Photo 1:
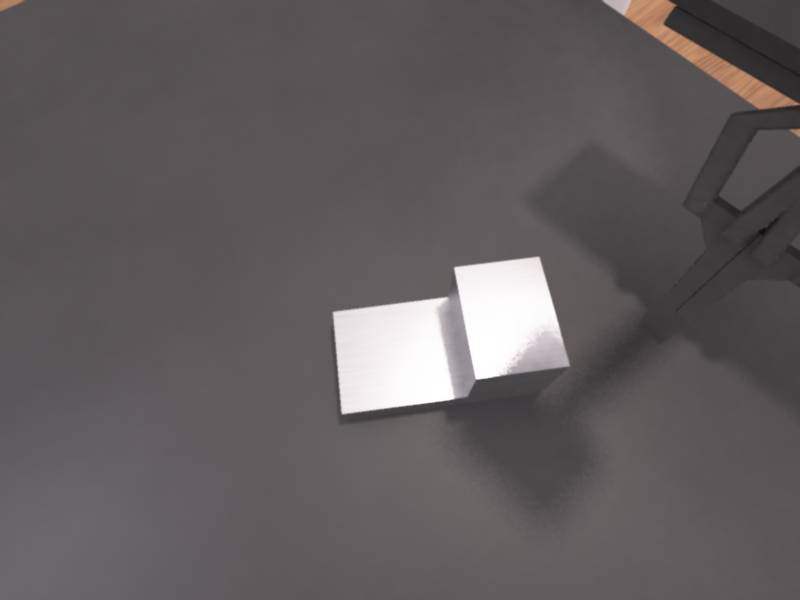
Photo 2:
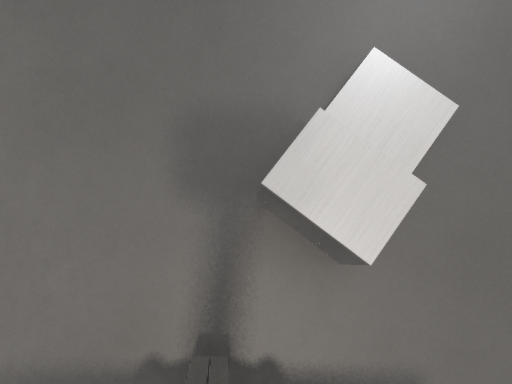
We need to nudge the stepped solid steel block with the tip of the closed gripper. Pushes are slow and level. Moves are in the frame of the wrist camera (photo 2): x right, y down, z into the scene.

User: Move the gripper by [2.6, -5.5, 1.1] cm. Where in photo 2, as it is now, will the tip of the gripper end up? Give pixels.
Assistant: [288, 202]

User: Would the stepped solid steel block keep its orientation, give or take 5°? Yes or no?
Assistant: No
